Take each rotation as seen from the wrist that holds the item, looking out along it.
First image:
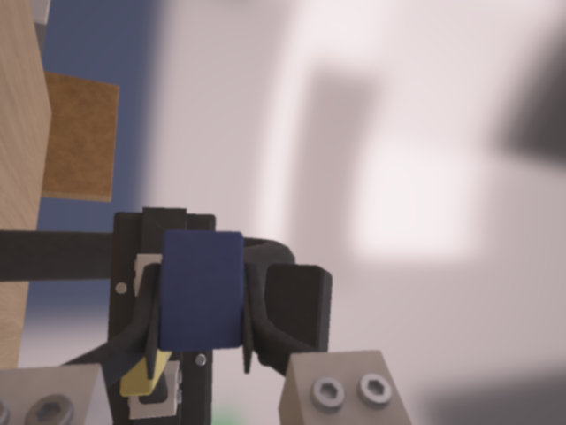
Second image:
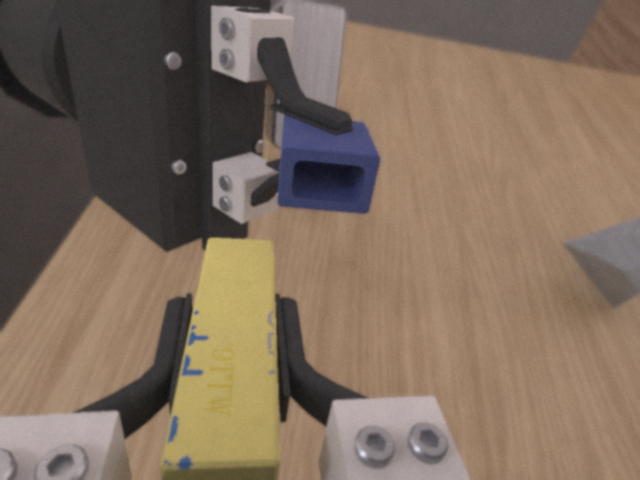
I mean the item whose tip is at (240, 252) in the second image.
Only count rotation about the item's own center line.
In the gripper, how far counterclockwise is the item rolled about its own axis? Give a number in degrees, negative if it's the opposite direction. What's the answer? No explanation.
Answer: 0
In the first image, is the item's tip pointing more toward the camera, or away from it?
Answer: Toward
